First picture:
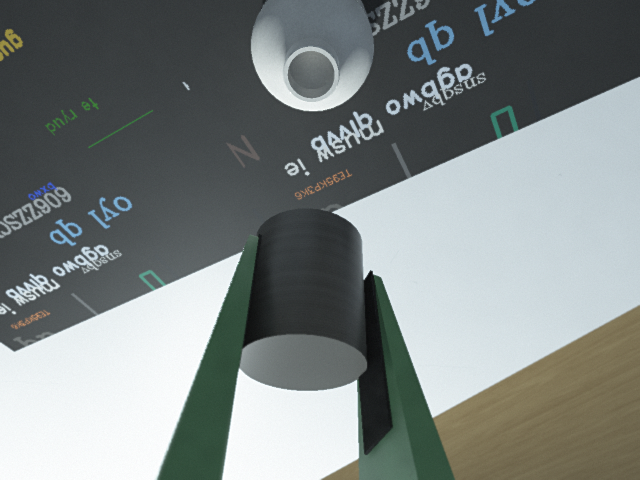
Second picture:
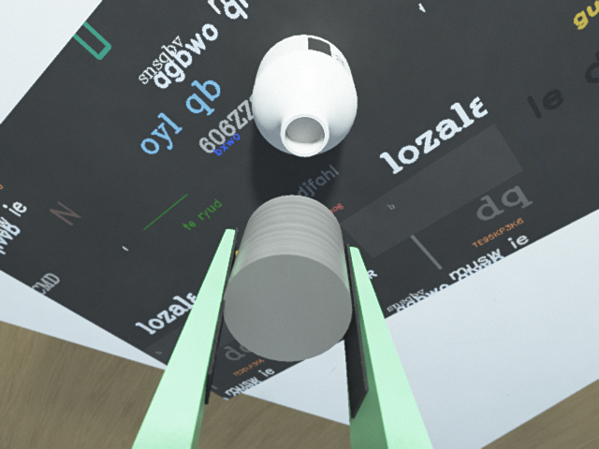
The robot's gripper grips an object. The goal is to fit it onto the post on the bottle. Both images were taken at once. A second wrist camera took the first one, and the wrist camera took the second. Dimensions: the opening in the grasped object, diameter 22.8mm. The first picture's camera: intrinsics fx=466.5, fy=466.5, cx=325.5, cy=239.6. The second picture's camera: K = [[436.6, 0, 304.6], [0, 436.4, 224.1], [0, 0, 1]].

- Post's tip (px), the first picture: x=311, y=75
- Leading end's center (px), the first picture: x=309, y=244
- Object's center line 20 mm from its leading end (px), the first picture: x=304, y=317
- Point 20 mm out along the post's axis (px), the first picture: x=310, y=95
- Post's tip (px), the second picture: x=304, y=135
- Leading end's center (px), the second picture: x=293, y=240
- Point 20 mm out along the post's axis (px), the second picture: x=305, y=158
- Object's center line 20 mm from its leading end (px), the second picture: x=289, y=281
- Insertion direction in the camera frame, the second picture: [-0.01, -0.61, 0.79]
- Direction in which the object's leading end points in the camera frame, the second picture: [0.01, -0.42, 0.91]
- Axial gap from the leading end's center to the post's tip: 0.0850 m
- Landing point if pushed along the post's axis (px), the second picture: x=296, y=109
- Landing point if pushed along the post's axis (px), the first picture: x=314, y=107

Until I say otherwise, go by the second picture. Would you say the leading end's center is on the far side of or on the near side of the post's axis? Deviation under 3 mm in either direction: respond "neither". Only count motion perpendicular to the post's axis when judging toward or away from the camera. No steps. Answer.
Near side

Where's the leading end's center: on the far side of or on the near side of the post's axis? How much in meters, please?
Near side, 0.0117 m

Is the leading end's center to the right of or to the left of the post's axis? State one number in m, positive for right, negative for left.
-0.0035

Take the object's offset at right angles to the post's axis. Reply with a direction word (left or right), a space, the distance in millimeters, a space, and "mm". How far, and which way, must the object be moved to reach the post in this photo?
right 3.5 mm

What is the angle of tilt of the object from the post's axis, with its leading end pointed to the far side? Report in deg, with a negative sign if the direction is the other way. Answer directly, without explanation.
+13

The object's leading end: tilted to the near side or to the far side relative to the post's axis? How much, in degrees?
Far side, 13°

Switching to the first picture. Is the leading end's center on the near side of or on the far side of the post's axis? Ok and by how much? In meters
Far side, 0.0121 m
